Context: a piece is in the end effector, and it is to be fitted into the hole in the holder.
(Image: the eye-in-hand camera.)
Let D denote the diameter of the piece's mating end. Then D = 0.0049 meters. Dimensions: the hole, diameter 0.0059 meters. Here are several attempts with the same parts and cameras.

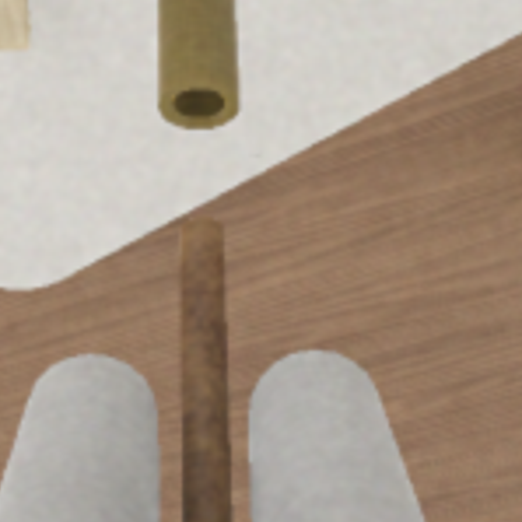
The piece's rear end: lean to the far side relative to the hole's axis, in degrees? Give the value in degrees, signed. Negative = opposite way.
0.0
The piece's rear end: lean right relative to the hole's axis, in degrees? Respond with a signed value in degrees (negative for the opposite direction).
0.0
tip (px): (201, 222)
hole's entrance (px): (199, 106)
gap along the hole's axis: 0.016 m

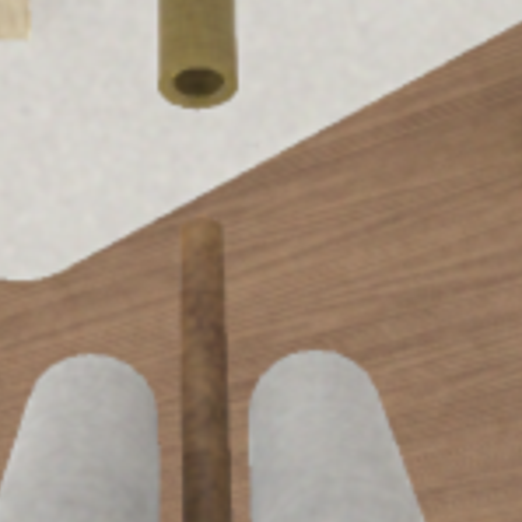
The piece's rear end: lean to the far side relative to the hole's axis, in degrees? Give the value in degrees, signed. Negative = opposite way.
-0.1
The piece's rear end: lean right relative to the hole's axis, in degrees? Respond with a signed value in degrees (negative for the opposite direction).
0.1
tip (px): (201, 223)
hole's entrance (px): (198, 85)
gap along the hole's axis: 0.019 m

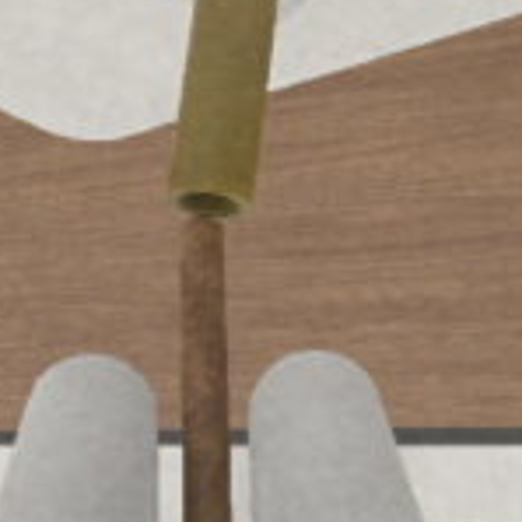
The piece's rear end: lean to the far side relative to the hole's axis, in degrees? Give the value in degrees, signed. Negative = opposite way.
-11.2
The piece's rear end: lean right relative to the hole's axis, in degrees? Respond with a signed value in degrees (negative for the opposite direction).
7.6
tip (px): (201, 222)
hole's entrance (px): (208, 204)
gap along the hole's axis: 0.001 m

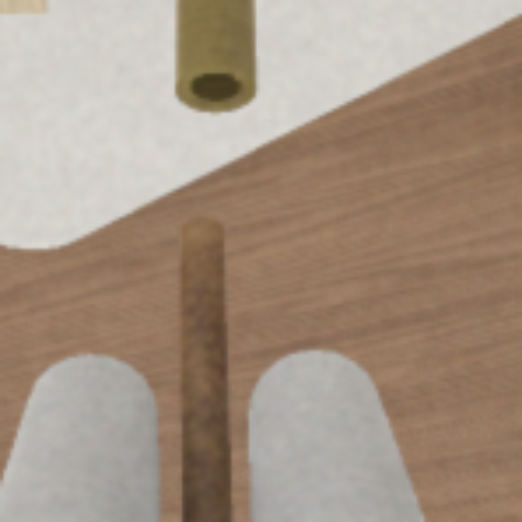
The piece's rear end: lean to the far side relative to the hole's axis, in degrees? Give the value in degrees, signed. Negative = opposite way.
-2.0
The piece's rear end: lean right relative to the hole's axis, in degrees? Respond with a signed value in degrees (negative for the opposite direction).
1.1
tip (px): (201, 222)
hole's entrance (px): (215, 90)
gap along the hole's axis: 0.017 m

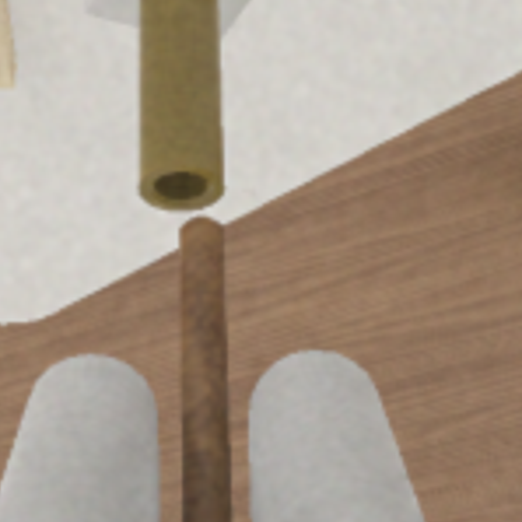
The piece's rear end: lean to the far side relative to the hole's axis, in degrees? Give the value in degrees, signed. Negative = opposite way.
0.0
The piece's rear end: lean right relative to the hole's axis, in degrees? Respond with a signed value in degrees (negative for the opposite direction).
0.0
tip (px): (201, 222)
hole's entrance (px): (181, 189)
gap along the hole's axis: 0.002 m

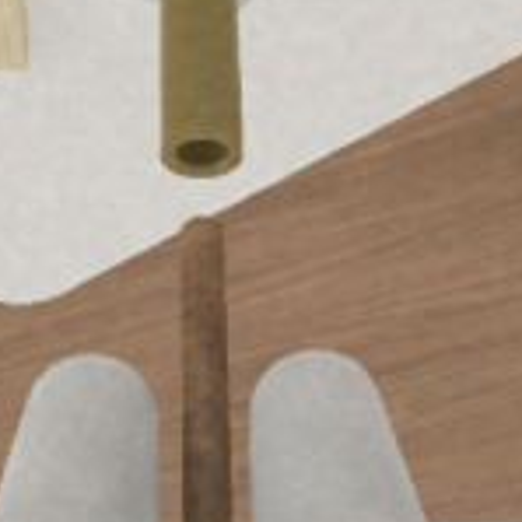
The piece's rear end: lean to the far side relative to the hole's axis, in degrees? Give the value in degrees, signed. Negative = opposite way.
0.0
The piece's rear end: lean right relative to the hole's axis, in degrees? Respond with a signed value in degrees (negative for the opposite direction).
0.0
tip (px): (202, 222)
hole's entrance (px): (202, 156)
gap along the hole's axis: 0.009 m

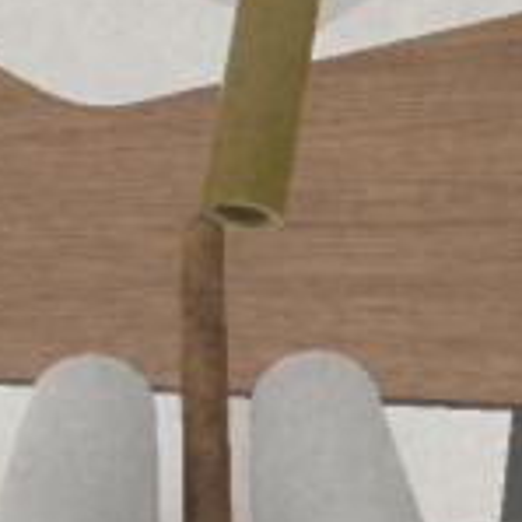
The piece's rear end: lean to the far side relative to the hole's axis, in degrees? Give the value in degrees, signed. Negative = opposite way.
-13.2
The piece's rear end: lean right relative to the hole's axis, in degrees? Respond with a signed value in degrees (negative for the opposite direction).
10.0
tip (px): (201, 222)
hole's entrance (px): (241, 216)
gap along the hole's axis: 0.001 m

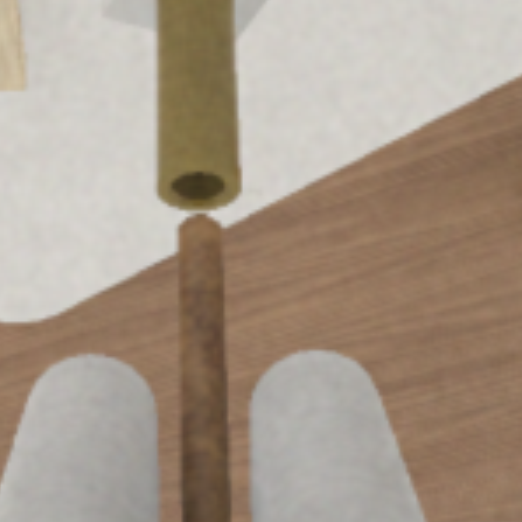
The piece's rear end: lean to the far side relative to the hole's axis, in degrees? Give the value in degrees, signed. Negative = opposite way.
1.2
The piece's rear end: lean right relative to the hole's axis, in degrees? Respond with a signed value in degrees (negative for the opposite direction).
0.2
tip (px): (199, 221)
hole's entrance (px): (198, 189)
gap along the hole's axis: 0.004 m
